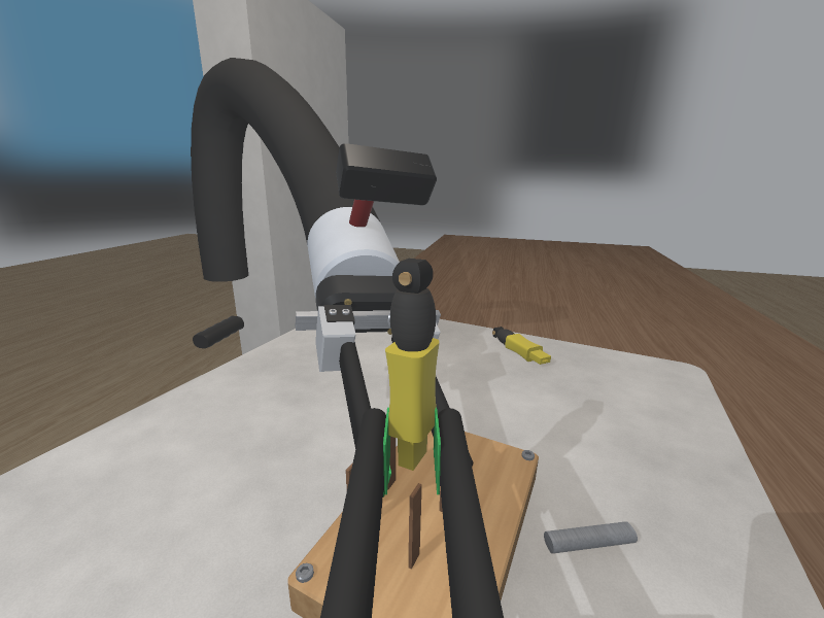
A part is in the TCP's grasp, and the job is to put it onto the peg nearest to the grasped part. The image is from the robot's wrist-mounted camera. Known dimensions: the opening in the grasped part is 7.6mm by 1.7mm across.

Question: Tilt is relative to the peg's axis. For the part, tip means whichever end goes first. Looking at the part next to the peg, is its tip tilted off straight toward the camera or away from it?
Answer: Its tip is tilted off toward the camera.
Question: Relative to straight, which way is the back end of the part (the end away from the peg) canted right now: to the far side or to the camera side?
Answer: Far side
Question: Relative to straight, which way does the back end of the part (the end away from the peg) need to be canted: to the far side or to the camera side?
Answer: Camera side
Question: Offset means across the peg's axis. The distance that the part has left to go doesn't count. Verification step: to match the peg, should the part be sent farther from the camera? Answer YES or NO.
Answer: NO
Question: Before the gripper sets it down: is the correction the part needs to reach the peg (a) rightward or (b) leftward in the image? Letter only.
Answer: a
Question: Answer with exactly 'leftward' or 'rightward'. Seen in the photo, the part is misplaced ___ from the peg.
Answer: leftward
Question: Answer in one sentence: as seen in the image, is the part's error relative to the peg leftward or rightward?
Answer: Its error is leftward.
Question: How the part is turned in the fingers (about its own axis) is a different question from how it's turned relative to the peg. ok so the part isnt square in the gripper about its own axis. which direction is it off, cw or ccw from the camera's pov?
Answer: cw
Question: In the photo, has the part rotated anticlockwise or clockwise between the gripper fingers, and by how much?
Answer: It has rotated 26° clockwise between the fingers.
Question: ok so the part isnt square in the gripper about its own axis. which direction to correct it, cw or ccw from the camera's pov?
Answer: ccw
